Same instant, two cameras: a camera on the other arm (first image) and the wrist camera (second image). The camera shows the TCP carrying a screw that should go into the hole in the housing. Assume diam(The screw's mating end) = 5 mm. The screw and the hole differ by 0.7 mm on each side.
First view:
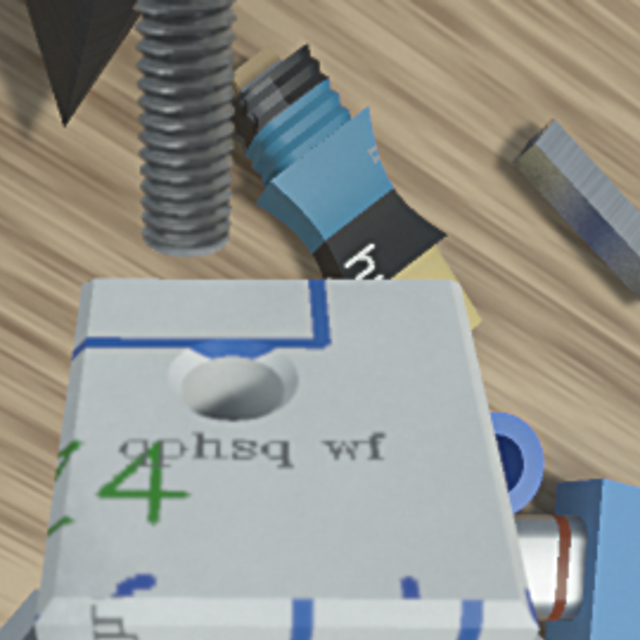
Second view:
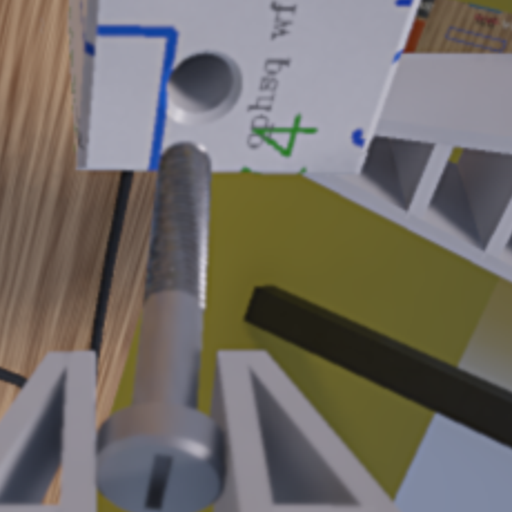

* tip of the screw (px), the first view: (186, 239)
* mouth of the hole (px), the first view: (232, 378)
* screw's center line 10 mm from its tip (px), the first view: (185, 26)
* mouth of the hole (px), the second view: (201, 88)
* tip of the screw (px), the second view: (185, 162)
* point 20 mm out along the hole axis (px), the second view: (228, 227)
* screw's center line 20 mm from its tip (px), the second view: (172, 313)
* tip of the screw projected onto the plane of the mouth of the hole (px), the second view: (177, 113)
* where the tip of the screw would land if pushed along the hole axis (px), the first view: (188, 358)

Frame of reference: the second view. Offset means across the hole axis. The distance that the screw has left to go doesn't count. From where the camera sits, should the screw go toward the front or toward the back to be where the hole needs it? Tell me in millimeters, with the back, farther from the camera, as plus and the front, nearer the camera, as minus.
-2 mm

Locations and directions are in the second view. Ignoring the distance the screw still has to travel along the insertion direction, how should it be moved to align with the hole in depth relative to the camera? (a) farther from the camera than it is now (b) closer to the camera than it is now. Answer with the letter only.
b

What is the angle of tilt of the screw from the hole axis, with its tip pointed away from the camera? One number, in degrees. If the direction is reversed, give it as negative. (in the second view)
+3

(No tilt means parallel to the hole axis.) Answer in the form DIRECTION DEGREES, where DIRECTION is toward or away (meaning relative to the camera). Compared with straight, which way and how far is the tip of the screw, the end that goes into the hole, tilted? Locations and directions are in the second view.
away 3

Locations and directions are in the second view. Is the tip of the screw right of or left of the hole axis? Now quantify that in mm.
left, 3 mm

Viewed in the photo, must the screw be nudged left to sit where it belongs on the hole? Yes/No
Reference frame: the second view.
No

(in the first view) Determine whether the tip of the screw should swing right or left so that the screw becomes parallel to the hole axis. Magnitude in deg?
0°
